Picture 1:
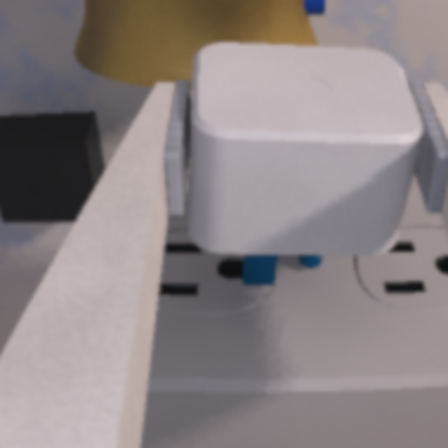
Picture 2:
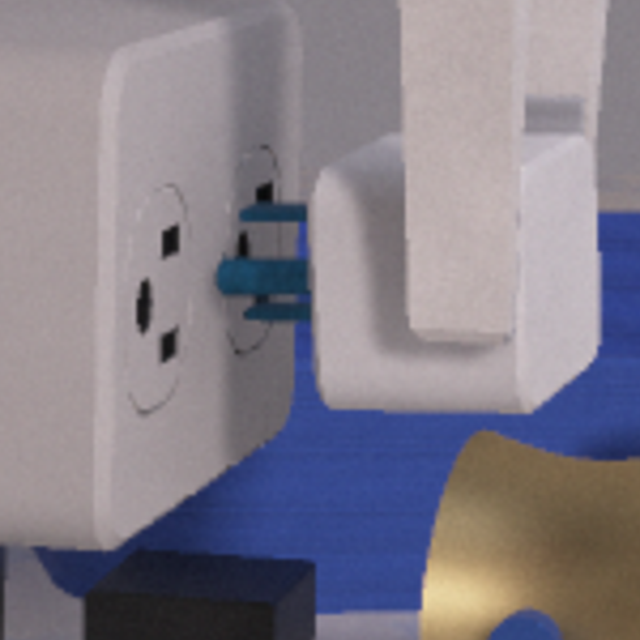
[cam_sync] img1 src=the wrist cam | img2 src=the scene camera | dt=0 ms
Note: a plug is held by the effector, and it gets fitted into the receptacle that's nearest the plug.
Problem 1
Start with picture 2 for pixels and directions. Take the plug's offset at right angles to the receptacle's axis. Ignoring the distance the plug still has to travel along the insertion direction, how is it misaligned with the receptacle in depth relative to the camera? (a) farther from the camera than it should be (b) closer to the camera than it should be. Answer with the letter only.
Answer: b

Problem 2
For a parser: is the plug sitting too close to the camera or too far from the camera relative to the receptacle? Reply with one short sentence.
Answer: It is too close to the camera.

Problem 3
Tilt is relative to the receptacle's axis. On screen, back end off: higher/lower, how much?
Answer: Higher, 3°

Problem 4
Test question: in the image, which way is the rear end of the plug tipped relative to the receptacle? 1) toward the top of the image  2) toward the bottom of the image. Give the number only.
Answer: 1

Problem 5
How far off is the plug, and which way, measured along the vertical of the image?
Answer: 2.5 mm toward the bottom

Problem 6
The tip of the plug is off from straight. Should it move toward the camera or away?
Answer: toward
